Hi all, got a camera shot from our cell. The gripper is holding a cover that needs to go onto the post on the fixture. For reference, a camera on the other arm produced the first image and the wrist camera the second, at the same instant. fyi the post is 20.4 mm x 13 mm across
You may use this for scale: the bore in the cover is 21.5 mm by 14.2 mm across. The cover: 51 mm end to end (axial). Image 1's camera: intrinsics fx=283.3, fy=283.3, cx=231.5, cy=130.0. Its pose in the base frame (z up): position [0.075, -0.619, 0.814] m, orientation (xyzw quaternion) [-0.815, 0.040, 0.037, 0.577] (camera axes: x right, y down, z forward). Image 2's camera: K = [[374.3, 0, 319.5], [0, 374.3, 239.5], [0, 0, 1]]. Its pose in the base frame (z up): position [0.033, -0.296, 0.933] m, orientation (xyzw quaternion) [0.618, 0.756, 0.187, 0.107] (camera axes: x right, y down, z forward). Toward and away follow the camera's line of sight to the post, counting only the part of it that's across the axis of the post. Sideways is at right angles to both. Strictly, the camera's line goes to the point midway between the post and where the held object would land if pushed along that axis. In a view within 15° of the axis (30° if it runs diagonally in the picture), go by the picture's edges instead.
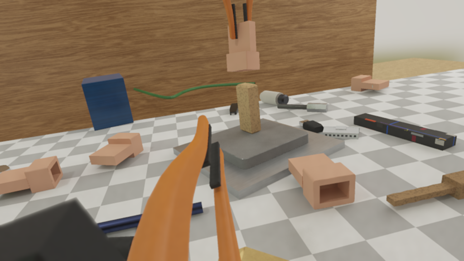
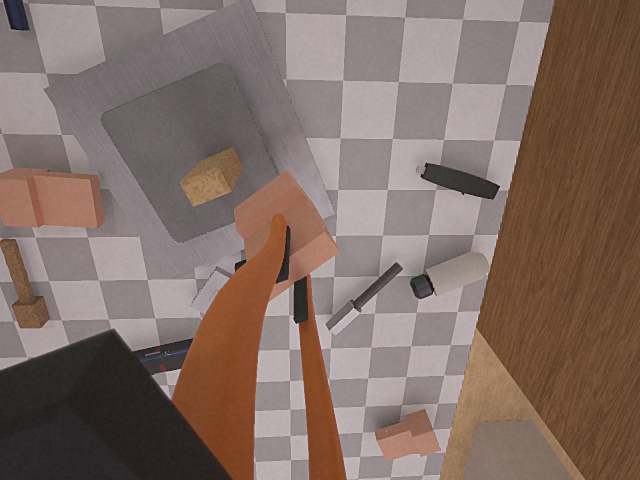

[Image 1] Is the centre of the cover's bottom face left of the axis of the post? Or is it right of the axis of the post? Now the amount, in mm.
2 mm left
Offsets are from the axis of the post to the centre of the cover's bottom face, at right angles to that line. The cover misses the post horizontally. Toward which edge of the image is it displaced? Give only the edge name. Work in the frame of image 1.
left
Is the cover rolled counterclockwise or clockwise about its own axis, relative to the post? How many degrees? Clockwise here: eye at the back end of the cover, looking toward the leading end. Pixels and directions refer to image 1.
13.1° counterclockwise
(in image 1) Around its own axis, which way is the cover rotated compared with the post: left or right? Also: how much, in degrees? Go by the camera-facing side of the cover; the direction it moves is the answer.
13.1° right
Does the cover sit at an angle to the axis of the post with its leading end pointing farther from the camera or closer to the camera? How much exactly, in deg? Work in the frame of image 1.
10.9° closer
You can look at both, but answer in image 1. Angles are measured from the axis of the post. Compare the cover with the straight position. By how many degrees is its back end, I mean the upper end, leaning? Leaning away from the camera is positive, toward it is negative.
+10.9°
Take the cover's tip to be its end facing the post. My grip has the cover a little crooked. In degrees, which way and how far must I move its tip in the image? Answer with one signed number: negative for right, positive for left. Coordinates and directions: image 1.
-2.3°
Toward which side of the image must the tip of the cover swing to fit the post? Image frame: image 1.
Right
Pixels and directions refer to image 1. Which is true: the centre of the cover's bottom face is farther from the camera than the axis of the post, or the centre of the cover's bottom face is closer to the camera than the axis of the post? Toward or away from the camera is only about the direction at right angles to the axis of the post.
Farther
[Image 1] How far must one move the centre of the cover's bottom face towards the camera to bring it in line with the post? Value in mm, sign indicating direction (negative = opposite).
34
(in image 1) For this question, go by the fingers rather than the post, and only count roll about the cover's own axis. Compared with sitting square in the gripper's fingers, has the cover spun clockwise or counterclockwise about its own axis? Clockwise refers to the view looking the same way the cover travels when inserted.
Counterclockwise
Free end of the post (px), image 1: [246, 84]
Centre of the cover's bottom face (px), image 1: [243, 70]
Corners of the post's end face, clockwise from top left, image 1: [238, 84], [245, 82], [254, 84], [247, 85]
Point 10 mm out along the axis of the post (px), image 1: [245, 74]
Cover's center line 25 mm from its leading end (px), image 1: [242, 47]
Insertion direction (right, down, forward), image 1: [0.11, 0.94, 0.33]
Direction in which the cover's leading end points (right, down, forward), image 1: [0.06, 0.99, 0.15]
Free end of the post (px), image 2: [204, 188]
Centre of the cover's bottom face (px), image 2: [275, 207]
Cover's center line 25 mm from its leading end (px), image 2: [283, 233]
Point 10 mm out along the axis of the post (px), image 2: [199, 195]
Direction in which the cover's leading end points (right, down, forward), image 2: [-0.24, -0.48, 0.84]
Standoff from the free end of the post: 10 mm
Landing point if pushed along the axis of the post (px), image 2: [275, 201]
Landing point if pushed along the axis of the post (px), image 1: [244, 79]
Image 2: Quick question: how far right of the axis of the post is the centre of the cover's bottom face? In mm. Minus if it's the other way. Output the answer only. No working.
33
